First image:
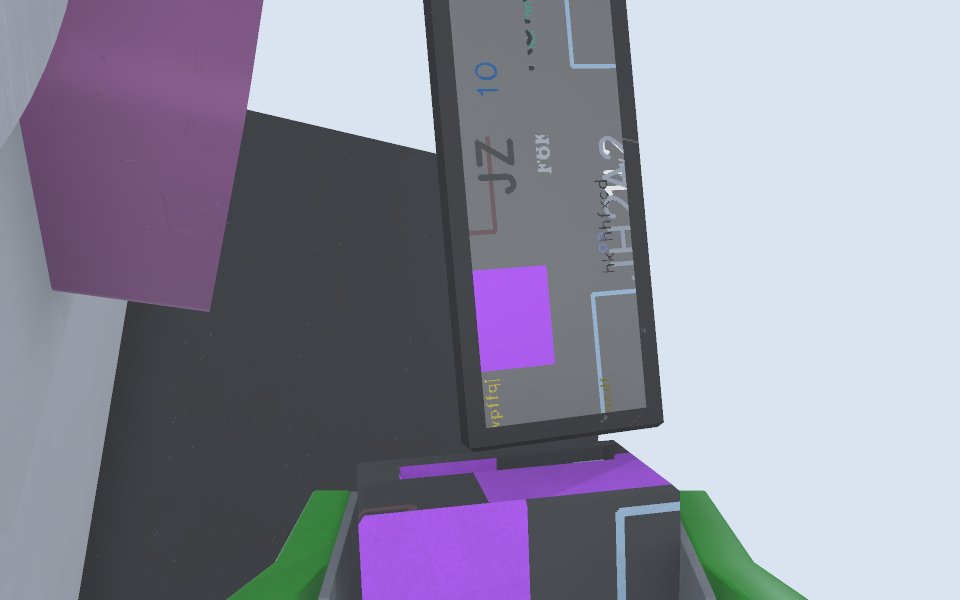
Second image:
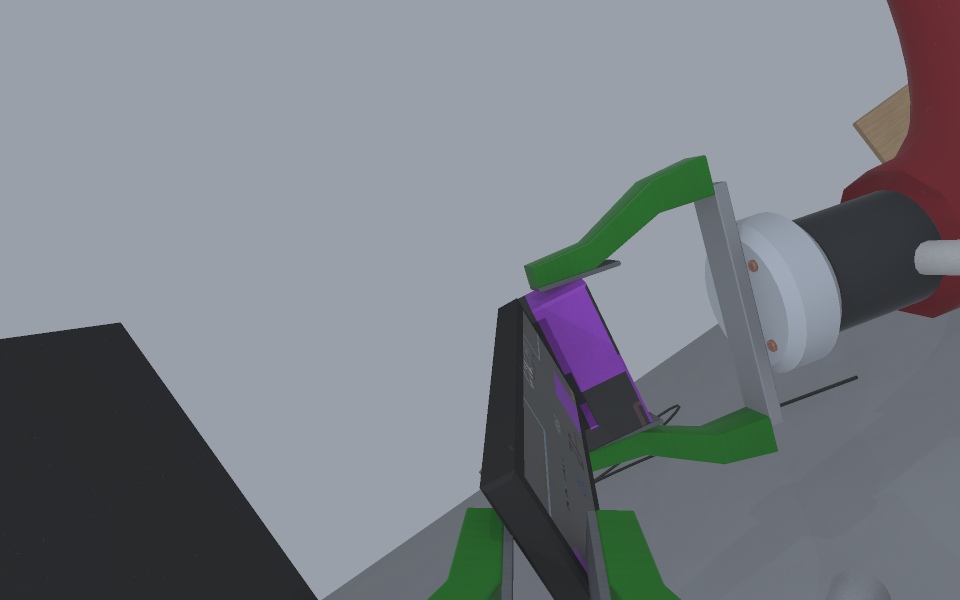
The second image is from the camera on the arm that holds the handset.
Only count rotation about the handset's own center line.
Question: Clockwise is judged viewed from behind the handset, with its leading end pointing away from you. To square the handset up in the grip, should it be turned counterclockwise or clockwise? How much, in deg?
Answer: 30.4° clockwise
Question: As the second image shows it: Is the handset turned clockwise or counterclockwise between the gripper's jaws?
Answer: counterclockwise
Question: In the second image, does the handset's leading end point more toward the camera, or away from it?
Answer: away
